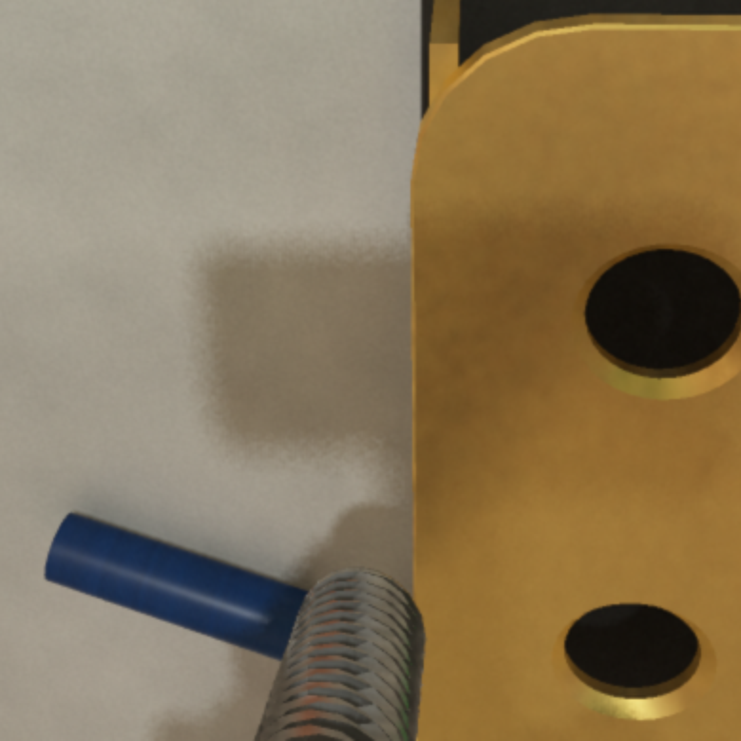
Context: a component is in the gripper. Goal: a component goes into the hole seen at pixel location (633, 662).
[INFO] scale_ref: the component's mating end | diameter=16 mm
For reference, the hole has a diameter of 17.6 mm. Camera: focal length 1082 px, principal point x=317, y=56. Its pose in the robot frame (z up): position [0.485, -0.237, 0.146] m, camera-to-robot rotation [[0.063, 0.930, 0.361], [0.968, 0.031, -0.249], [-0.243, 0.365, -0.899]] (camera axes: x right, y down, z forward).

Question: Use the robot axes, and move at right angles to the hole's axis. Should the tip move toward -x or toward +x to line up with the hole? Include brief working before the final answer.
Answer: Move to the right ≈ 33.7 mm, along [-0.02, 0.99, -0.11]
Move away from the viewer ≈ 15.1 mm, along [1.00, 0.02, -0.01]
x: 33.7 × -0.02 + 15.1 × 1.0 = 14.4 mm
Final answer: +x
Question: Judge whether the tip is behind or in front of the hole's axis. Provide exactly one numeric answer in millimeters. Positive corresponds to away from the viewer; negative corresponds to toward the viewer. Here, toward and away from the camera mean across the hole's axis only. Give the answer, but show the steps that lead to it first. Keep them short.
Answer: Tip at x=361, y=629, hole at x=633, y=662
Gap along the axis ≈ 10.0 mm
Pushed straight in, it lands at x=368, y=563
Its miss has a component of 86.3 px toward the viewer
Scale that way ≈ 5.71 px/mm
Offset = 86.3 / 5.71 = 15.1 mm
Final answer: -15.1
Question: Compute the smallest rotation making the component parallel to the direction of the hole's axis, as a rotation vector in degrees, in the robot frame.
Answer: [0, 23, -3]
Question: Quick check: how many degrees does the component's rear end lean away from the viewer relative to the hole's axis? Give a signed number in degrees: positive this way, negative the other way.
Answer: -23
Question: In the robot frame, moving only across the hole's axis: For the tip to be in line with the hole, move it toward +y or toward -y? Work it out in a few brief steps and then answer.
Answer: Move to the right ≈ 33.7 mm, along [-0.02, 0.99, -0.11]
Move away from the viewer ≈ 15.1 mm, along [1.00, 0.02, -0.01]
y: 33.7 × 0.99 + 15.1 × 0.02 = 33.7 mm
Final answer: +y
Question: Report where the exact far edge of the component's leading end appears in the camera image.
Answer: x=363, y=689
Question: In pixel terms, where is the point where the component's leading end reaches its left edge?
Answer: x=302, y=626
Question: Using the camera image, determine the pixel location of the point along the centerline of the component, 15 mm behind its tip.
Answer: x=346, y=698
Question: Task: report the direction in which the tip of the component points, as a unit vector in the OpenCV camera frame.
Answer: [0.15, 0.03, 0.99]
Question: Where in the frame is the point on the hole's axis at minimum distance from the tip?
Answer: x=644, y=735
